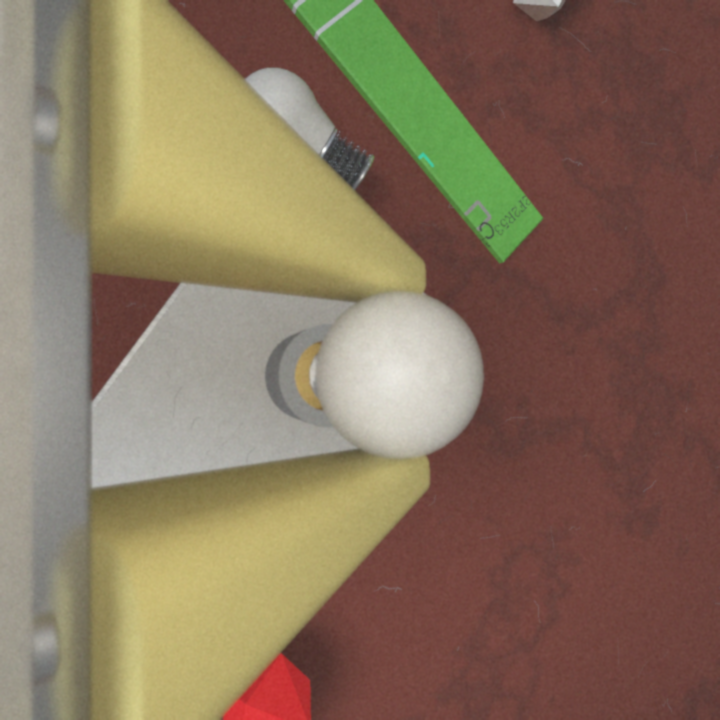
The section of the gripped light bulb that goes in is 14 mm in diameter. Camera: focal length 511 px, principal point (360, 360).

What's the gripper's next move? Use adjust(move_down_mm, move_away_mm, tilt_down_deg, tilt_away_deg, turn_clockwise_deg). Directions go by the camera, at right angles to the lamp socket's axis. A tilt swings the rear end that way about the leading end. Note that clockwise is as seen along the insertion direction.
adjust(0.0, -0.3, 0, 0, 0)
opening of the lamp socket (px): (330, 375)
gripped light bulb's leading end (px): (341, 375)
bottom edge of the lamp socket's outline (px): (331, 411)
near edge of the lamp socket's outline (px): (295, 376)
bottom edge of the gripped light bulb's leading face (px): (341, 408)
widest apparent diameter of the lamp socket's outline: 72 px
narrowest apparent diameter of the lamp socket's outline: 69 px
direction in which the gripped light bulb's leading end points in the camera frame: [-0.32, 0.03, 0.95]
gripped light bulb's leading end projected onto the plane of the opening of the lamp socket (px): (332, 375)
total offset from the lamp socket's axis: 0 mm
